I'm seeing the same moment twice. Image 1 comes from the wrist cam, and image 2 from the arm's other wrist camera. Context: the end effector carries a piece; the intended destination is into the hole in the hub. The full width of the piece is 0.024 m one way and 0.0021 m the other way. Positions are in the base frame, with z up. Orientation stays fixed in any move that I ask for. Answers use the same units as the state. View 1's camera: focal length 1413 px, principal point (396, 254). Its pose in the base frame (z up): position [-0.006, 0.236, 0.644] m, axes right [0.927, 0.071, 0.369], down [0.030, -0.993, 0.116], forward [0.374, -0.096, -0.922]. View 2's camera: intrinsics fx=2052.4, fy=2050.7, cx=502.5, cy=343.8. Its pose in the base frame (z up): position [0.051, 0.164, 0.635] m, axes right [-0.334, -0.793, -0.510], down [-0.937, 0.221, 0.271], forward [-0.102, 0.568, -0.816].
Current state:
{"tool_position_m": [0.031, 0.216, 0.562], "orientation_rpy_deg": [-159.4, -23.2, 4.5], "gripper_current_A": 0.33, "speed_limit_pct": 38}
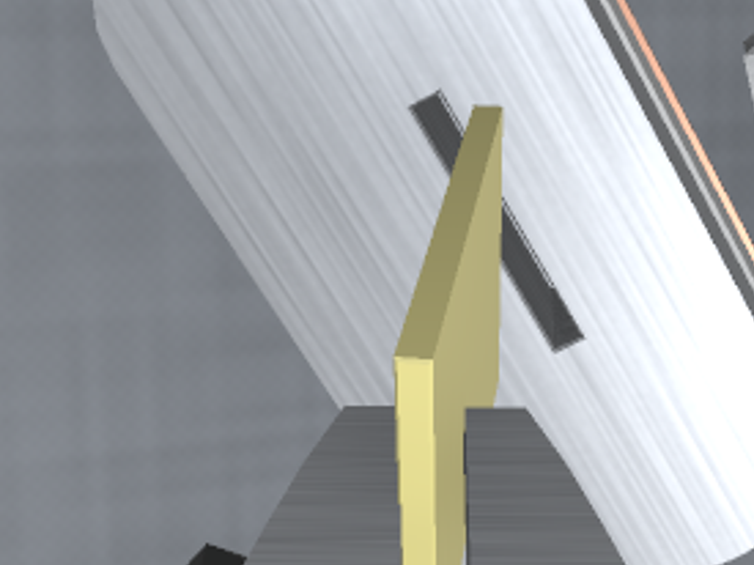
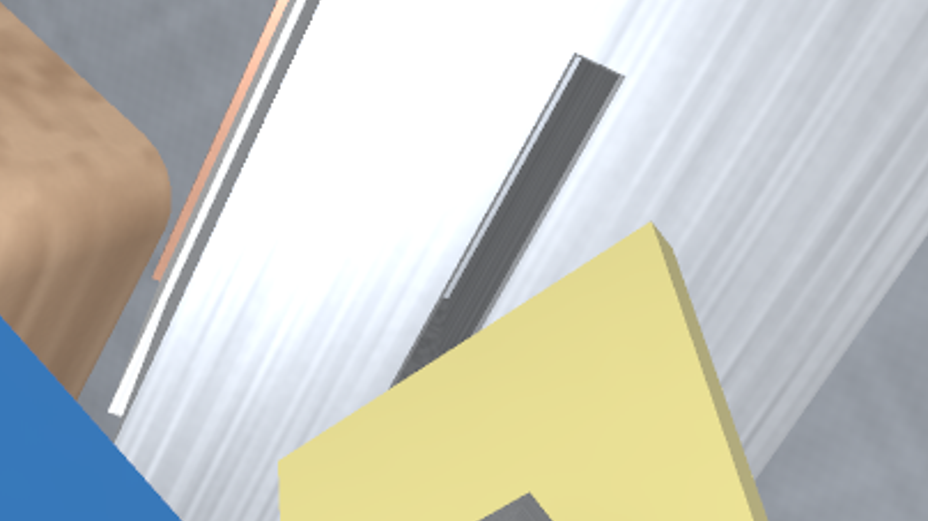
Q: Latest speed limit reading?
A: 38%
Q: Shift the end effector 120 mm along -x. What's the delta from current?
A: [-0.120, 0.000, 0.000]
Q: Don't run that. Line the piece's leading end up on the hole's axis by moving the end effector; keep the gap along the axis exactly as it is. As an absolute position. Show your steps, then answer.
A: Now at [0.031, 0.216, 0.562]
Move by [0.001, -0.002, 0.000]
x: 0.031 + 0.001 = 0.032
y: 0.216 - 0.002 = 0.214
z: 0.562 + 0.000 = 0.562
Answer: [0.032, 0.214, 0.562]
